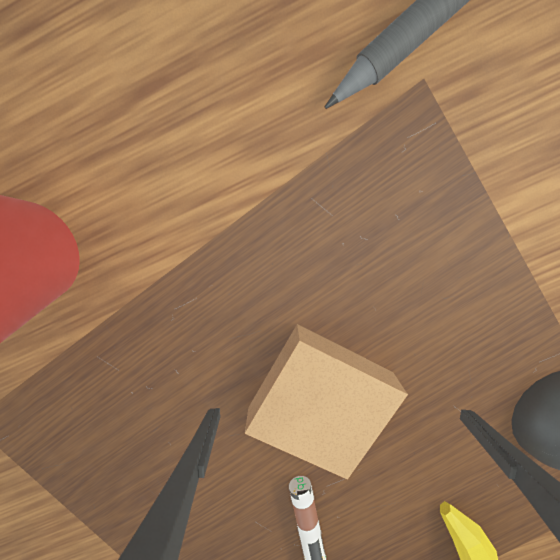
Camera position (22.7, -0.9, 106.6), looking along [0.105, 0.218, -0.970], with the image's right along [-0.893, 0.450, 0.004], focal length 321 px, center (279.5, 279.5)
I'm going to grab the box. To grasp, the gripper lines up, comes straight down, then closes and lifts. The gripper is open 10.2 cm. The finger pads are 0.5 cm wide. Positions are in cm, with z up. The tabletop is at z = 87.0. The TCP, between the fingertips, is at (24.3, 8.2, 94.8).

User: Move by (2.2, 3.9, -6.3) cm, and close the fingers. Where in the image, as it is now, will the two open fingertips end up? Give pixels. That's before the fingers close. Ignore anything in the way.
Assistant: (237, 409) and (393, 410)

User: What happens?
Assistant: It's held firmly, and lifts cleanly.

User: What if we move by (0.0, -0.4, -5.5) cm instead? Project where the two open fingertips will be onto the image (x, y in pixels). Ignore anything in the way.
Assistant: (233, 346) and (406, 348)

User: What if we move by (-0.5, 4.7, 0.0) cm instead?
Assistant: (281, 488) and (504, 489)
